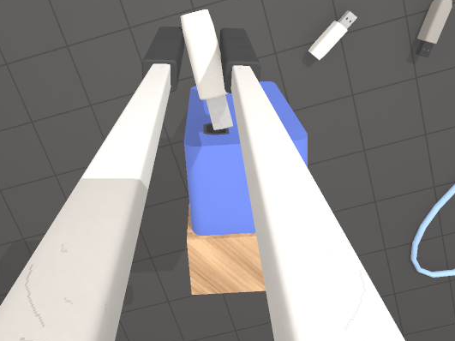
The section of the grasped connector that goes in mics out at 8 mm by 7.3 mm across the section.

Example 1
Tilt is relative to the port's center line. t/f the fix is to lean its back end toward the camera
true
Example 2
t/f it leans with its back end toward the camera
false
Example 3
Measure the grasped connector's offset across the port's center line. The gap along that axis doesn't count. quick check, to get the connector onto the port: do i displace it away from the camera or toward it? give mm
away from the camera, 7 mm
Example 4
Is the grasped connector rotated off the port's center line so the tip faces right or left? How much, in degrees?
11° right
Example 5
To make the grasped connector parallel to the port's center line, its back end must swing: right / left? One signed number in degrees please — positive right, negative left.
+11
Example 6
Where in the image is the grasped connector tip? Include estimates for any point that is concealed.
(223, 126)
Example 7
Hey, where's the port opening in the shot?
(215, 128)
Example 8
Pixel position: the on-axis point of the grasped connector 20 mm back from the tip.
(210, 74)
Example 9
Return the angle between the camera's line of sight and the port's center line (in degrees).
62
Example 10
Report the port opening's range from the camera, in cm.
13.0 cm
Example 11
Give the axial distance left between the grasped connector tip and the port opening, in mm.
4
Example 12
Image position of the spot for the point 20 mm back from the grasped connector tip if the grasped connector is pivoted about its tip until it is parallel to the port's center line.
(220, 75)
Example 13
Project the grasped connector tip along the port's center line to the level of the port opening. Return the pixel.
(224, 136)
